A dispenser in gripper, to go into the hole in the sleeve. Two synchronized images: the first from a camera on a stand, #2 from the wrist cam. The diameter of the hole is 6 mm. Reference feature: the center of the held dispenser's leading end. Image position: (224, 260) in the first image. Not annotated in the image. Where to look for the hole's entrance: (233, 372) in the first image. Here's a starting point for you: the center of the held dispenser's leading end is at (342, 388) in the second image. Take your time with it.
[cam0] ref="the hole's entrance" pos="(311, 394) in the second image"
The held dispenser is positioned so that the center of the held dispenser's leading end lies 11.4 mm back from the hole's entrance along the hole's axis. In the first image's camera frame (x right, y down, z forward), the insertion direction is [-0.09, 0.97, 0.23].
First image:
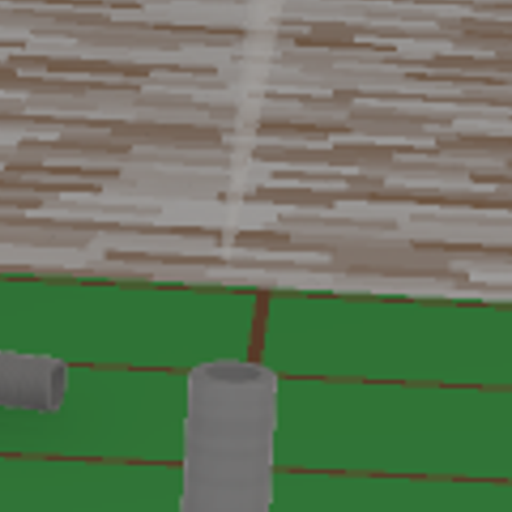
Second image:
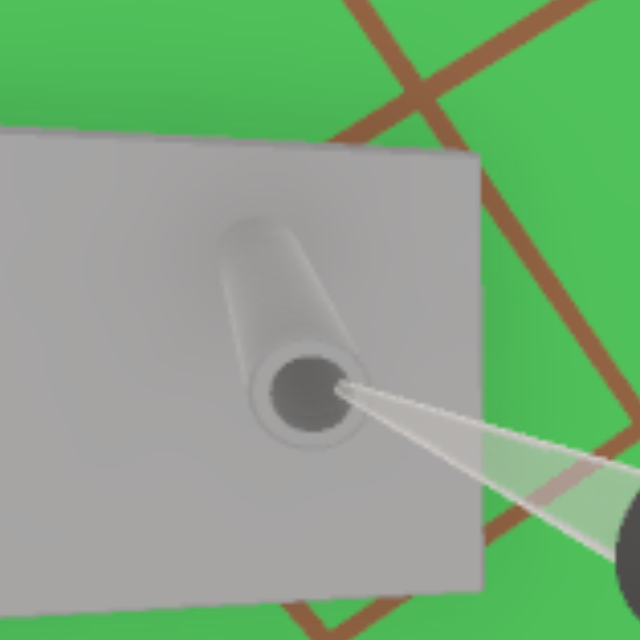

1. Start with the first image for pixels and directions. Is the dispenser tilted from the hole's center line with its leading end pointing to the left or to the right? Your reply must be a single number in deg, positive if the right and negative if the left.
-6

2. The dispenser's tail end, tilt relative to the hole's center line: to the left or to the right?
right

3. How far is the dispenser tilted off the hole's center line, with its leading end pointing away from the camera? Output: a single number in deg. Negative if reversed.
-13

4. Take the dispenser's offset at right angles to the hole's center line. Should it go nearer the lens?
Yes

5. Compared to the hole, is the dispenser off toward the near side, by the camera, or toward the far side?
Toward the far side, 3 mm.
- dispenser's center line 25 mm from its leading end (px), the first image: (262, 24)
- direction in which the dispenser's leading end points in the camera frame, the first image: [-0.16, 0.99, 0.00]
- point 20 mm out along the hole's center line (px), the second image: (334, 455)
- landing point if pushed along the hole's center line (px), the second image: (328, 358)
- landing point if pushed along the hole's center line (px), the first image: (219, 364)

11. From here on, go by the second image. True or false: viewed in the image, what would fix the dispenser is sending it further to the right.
False

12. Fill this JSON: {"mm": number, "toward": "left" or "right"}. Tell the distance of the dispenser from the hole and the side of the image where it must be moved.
{"mm": 2, "toward": "left"}
